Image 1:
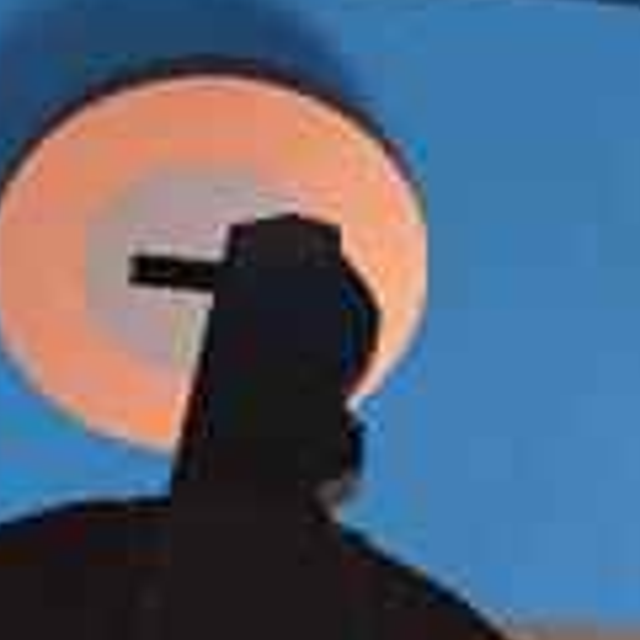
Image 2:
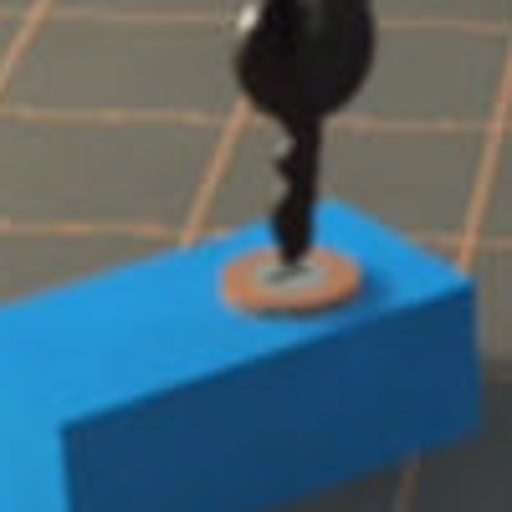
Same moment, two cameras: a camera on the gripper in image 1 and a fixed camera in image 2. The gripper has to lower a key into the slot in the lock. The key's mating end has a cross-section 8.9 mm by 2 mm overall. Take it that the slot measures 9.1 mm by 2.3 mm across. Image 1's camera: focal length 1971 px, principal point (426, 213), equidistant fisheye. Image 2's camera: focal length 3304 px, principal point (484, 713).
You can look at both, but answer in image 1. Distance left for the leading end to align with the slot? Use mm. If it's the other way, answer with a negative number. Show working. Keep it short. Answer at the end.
Leading end at (311, 233), slot at (207, 276)
Gap along the axis ≈ 5.9 mm
Pushed straight in, it lands at (304, 180)
Its miss has a component of 103.7 px right
Scale that way ≈ 17.29 px/mm
Offset = 103.7 / 17.29 = 6.0 mm
So: 6.0

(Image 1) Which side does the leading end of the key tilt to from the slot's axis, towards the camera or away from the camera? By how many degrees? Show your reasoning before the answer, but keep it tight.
If it were straight, the key would be seen about 31° from end-on
It's seen about 29° from end-on
Its back end leans 31 - 29 = 2° towards the camera, so its leading end points away from the camera
So: 2 deg away

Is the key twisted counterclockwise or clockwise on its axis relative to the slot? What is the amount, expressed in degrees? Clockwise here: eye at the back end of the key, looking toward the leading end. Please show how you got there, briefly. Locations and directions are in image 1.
Across its leading end, its midline runs from (287, 227) to (334, 239)
Matched to the slot, that would run from (287, 229) to (335, 237)
So it's rolled about 5° clockwise
So: 5 deg clockwise

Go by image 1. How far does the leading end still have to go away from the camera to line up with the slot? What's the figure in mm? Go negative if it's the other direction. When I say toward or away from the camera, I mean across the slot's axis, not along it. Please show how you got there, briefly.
Image 1: leading end at (311, 233), slot at (207, 276)
Image 2: leading end at (287, 265), slot at (288, 274)
Let g be the gap along the axis, d the offset away from image 1's camera, and s the offset to the right in image 1
s ≈ 6.0 mm
In image 1 it looks -2.1 mm out along the axis: 0.53 g + 0.85 d - 0.04 s = -2.1
In image 2 it looks 1.7 mm out along the axis: 0.9 g + 0.31 d - 0.31 s = 1.7
Solving: g = 6.0 mm, d = -5.9 mm
So: 5.9
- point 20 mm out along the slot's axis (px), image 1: (215, 486)
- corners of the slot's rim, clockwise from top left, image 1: (132, 251), (287, 267), (281, 300), (128, 284)
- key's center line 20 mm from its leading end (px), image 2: (296, 160)
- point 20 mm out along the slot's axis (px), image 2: (283, 174)
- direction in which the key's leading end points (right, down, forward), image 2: [-0.11, 0.87, 0.48]
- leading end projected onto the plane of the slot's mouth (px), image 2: (288, 294)
